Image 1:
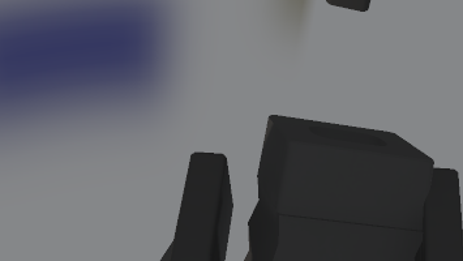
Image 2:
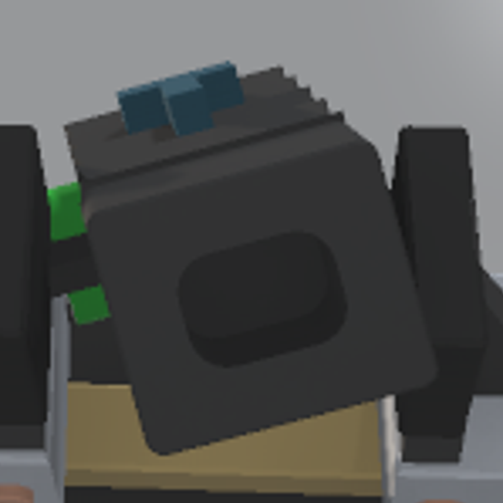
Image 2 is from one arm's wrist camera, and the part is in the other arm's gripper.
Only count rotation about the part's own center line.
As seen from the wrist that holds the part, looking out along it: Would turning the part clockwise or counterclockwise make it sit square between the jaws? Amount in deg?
15° counterclockwise
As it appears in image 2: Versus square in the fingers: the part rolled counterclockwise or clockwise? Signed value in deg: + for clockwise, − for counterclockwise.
-15
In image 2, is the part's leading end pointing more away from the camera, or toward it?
toward
